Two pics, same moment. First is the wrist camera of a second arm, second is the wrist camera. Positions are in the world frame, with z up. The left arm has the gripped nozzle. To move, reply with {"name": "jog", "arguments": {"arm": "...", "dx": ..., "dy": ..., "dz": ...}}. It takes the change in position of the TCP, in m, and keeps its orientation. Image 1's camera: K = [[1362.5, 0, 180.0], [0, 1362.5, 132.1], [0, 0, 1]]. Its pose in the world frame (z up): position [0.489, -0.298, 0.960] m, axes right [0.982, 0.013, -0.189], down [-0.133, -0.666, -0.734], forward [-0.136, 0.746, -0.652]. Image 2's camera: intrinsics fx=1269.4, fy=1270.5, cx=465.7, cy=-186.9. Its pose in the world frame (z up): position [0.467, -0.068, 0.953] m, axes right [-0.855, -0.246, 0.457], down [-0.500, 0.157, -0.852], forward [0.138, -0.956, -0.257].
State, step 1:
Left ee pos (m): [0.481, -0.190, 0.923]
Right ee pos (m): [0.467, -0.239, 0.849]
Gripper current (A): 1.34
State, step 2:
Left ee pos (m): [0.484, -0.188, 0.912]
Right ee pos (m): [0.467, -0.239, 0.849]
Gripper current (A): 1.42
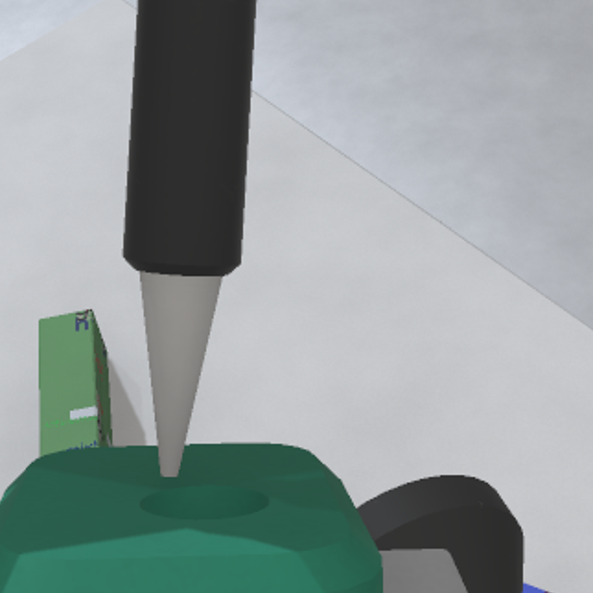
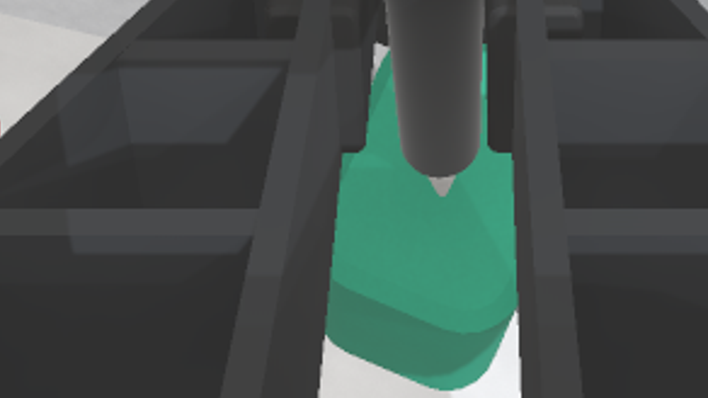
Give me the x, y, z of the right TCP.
[0.467, -0.239, 0.849]
